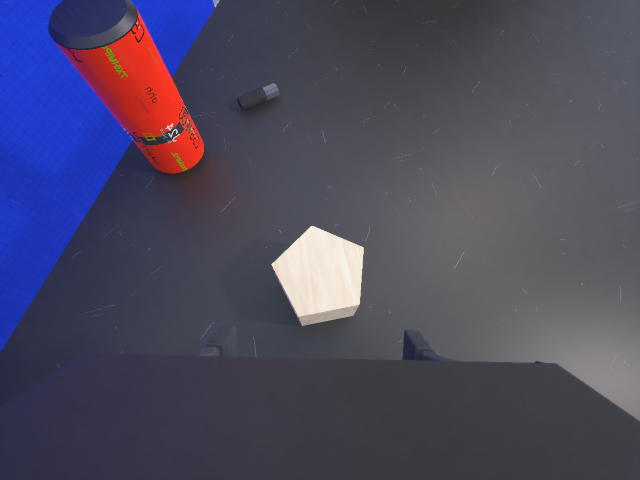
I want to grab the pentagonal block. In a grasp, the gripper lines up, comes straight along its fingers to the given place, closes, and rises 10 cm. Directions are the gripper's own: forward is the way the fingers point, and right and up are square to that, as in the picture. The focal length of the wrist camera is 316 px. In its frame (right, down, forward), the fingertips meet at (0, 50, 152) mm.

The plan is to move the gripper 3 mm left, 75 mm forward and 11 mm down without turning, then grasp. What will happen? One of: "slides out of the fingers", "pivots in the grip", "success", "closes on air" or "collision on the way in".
success

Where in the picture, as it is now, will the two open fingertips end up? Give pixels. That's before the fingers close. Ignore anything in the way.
(261, 311) and (372, 313)

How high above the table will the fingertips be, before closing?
27 mm
